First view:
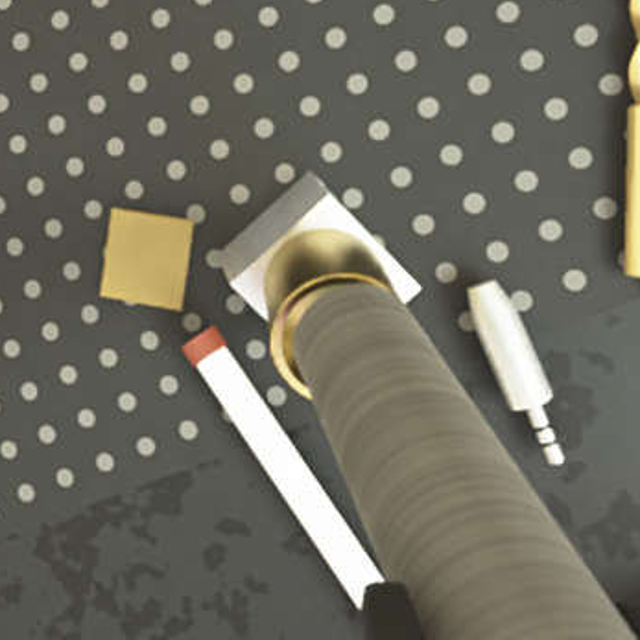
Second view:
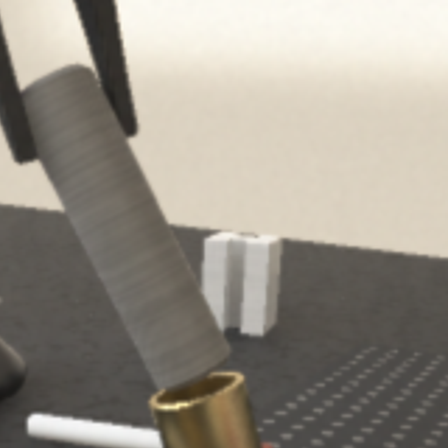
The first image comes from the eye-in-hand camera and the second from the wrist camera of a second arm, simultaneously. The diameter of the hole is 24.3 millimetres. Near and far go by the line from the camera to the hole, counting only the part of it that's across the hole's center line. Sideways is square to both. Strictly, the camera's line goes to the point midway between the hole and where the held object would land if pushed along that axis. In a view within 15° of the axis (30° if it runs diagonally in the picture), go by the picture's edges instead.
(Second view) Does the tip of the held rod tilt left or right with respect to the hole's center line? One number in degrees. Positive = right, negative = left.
+11
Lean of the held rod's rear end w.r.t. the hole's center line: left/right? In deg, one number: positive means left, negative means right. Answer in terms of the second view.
+11
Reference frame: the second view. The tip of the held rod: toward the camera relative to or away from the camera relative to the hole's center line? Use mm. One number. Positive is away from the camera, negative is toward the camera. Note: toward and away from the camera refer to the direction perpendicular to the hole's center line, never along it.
-3.5
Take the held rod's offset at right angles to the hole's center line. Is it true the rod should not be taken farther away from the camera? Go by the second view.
No
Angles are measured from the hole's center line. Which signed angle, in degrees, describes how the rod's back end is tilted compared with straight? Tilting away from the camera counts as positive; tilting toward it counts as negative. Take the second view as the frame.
+2°
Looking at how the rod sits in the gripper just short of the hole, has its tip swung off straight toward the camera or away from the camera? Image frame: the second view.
Its tip has swung 2° toward the camera.
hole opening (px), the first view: x=343, y=342
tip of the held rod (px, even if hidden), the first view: x=350, y=333
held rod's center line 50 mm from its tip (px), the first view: x=446, y=509
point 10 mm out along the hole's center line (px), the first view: x=350, y=363
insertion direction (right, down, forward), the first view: [0.08, -0.24, 0.97]
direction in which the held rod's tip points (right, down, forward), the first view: [-0.06, -0.37, 0.93]
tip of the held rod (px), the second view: x=197, y=374
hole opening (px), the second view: x=196, y=388
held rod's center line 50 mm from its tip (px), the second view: x=114, y=211
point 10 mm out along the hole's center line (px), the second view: x=186, y=356
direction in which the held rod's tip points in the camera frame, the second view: [0.45, 0.87, 0.22]
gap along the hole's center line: 4.7 mm
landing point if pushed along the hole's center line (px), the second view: x=201, y=390
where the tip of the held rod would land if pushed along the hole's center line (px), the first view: x=347, y=324
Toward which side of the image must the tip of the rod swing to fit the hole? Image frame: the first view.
Right
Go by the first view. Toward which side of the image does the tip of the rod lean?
Left
